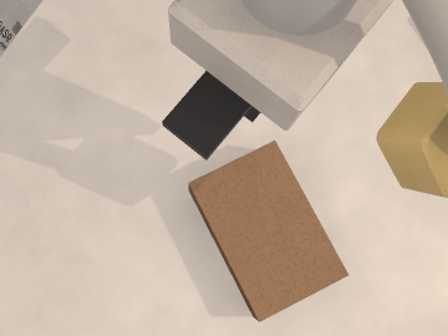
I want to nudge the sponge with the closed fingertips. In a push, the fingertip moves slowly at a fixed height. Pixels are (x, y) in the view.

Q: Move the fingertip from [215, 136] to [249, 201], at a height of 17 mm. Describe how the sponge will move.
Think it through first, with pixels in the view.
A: In the view, it goes mostly down.
The center of mass is at [263, 230].
The push's line passes through the center of mass.
Pushing down, through the center of mass, slides it with almost no turn.
Answer: It slides along with almost no turn.
